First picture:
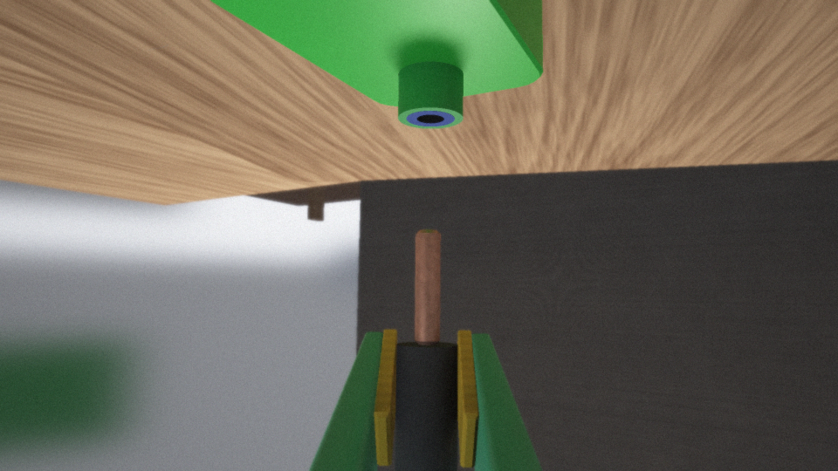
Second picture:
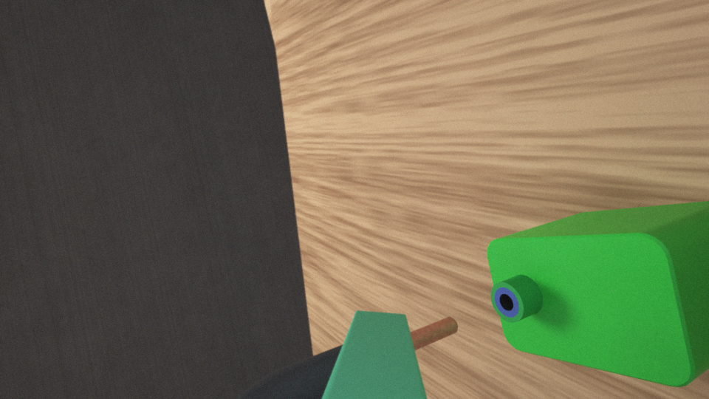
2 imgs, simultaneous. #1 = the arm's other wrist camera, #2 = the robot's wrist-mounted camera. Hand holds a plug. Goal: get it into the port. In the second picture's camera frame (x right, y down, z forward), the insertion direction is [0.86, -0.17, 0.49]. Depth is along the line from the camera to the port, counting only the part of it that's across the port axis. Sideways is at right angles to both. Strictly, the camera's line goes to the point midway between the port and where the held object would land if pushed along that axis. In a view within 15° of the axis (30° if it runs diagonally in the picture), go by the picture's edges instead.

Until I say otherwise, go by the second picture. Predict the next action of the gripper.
It's lined up and straight, so guide it straight in.
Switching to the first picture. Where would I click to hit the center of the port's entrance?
(430, 118)
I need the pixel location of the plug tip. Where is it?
(428, 230)
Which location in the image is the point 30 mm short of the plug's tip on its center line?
(426, 423)
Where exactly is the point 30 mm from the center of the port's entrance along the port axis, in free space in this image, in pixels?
(428, 302)
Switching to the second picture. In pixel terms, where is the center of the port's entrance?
(506, 302)
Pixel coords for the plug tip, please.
(453, 324)
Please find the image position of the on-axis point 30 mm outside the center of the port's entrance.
(415, 340)
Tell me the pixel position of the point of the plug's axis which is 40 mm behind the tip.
(301, 387)
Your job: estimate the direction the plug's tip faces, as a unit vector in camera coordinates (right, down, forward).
[0.85, -0.18, 0.49]
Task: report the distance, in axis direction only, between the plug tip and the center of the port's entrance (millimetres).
18.5 mm
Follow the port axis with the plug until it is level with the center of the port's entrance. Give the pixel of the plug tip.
(507, 302)
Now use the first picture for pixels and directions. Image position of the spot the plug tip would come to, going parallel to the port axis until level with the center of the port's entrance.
(429, 118)
